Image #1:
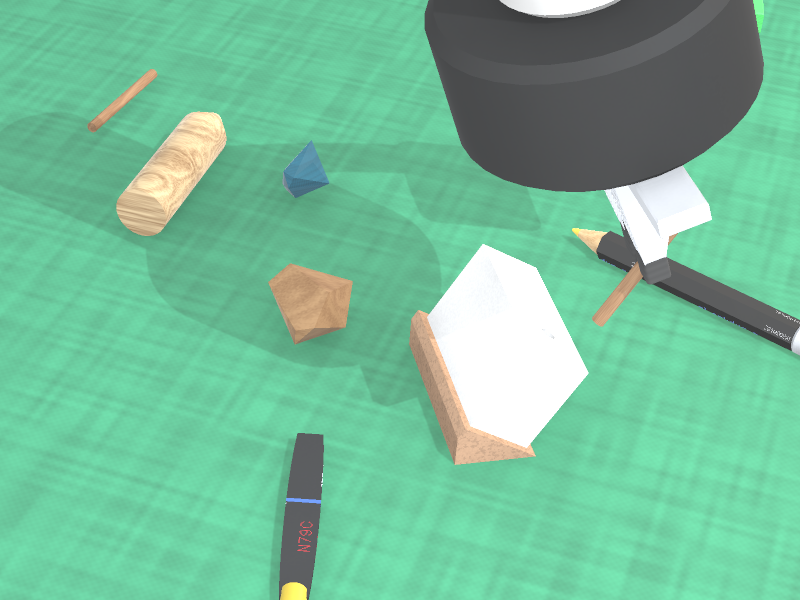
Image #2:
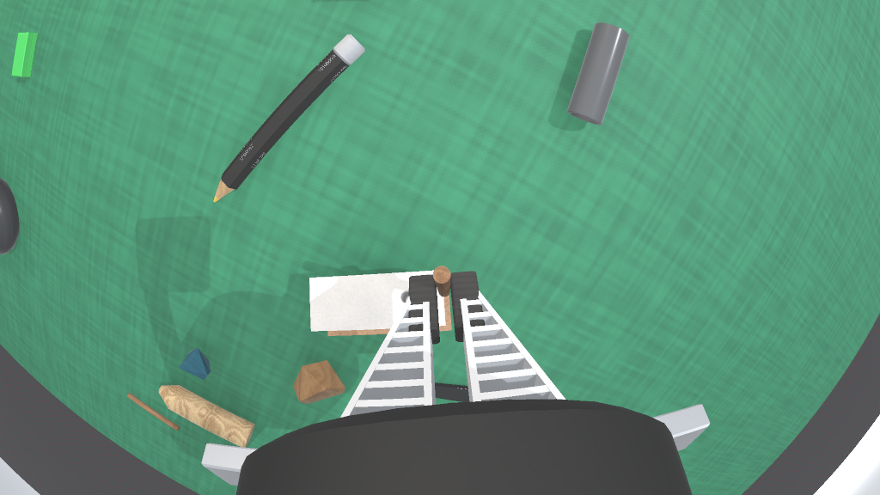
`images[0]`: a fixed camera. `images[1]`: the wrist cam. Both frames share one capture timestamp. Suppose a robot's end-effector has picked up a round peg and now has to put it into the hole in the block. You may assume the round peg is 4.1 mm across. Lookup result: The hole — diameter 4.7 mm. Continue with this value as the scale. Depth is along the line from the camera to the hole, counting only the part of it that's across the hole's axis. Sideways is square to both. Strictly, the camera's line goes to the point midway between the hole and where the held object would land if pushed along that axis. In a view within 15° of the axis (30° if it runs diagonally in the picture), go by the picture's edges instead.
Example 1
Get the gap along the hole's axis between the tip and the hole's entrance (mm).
17.1 mm

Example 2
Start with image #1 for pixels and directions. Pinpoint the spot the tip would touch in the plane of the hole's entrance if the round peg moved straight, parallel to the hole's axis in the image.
[563, 363]

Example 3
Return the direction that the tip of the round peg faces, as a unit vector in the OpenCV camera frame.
[-0.55, 0.74, 0.39]

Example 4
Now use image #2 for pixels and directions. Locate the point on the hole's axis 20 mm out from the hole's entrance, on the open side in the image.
[400, 293]

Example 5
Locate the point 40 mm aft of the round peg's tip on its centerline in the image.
[442, 278]

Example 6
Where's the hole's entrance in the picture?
[406, 297]

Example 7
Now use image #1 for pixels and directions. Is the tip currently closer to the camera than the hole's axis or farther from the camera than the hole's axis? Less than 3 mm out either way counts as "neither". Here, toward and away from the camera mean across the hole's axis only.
Closer

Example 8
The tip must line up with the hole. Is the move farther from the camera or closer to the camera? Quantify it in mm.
Farther, 12.1 mm

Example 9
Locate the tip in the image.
[597, 321]

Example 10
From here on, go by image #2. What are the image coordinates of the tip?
[444, 291]

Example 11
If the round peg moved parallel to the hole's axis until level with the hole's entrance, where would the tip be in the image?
[444, 294]

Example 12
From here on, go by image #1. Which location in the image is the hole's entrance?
[548, 332]

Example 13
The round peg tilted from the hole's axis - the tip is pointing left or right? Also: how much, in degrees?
0°

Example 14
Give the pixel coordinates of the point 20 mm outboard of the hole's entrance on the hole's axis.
[587, 285]

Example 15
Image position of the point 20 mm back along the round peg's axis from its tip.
[637, 271]

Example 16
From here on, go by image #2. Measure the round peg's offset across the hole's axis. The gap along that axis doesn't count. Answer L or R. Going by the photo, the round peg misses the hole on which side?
R
